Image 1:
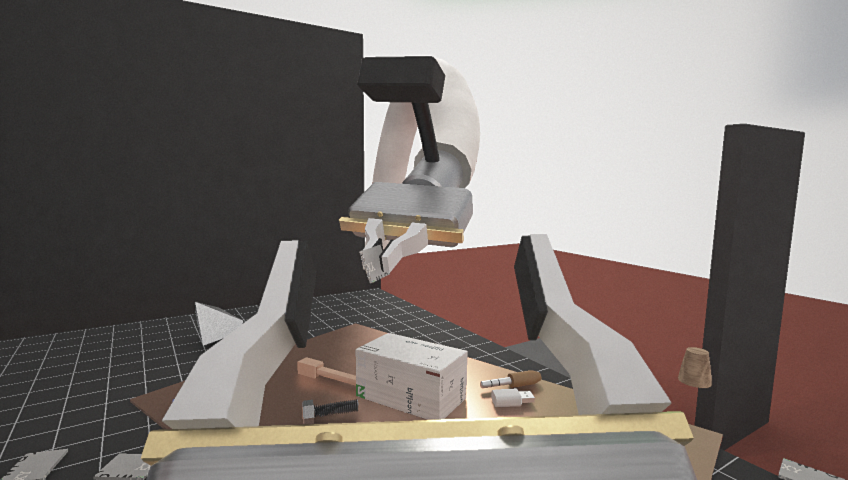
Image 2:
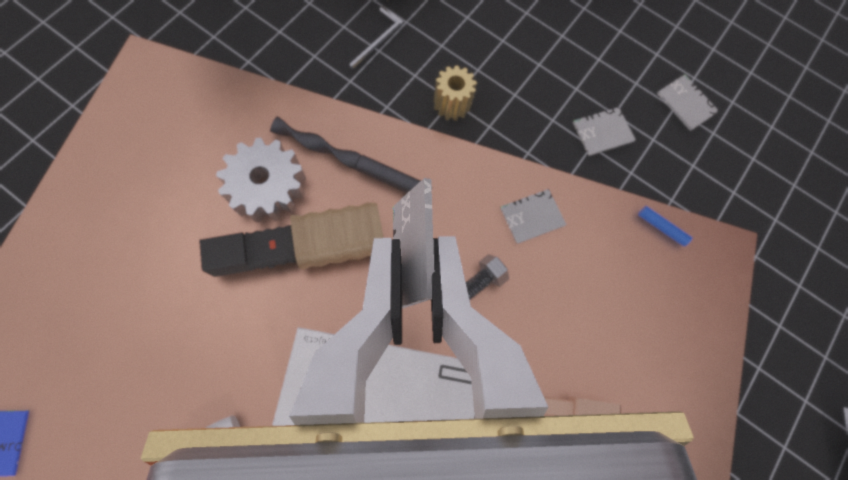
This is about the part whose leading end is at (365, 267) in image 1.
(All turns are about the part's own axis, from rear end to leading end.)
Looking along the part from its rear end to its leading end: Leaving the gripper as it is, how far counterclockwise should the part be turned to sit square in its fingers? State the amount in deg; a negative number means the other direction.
+23
